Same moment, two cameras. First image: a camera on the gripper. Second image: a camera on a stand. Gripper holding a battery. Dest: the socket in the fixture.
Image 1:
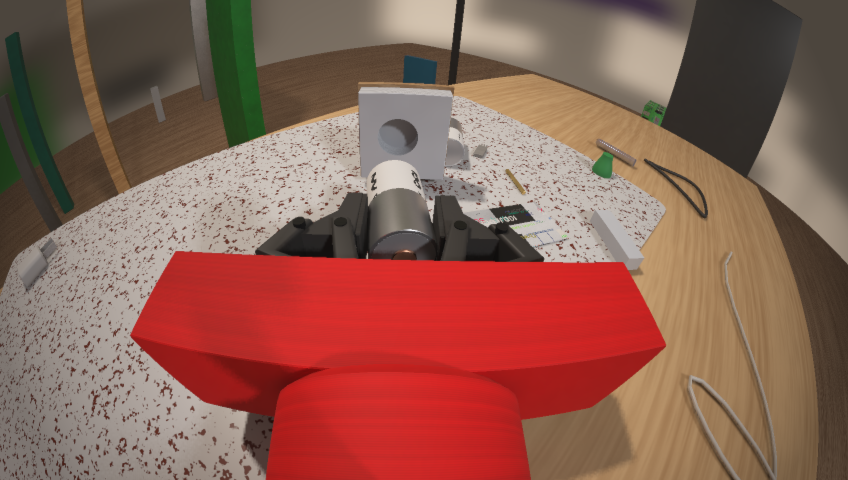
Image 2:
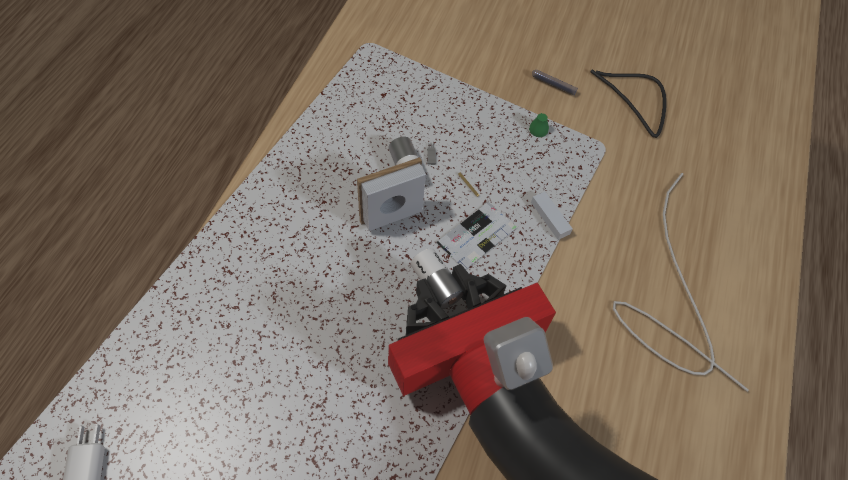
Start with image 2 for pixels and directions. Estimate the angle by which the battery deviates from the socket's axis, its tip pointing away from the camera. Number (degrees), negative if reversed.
-2

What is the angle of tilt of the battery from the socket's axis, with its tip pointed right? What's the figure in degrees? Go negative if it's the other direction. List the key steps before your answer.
Tip at (422, 257)
50 mm back along its center line: (452, 300)
If it were straight, that would be at (446, 302)
The difference has a component of 6.2 px right
At about 1.14 px/mm, that's 6.2 / 1.14 = 5.4 mm
Its tail end leans asin(5.4 / 50) = 6° that way, so its tip points left
=> -6

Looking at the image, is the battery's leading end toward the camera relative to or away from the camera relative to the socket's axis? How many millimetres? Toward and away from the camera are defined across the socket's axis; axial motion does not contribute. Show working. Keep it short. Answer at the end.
Image 2: tip at (422, 257), socket at (392, 204)
Image 1: tip at (393, 183), socket at (397, 137)
Let g be the gap along the axis, d the offset away from image 2's camera, and s the offset to the right in image 2
s ≈ 1.2 mm
In image 2 it looks 54.7 mm out along the axis: 0.86 g + 0.51 d = 54.7
In image 1 it looks 22.1 mm out along the axis: 0.4 g + 0.87 d - 0.29 s = 22.1
Solving: g = 66.4 mm, d = -4.7 mm
=> toward, 4.7 mm
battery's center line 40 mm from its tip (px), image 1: (401, 239)
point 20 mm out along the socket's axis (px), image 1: (396, 150)
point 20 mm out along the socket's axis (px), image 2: (401, 220)
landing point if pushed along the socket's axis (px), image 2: (392, 201)
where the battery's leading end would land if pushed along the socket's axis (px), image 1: (397, 130)

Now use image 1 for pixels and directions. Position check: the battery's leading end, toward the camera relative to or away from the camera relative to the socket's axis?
toward
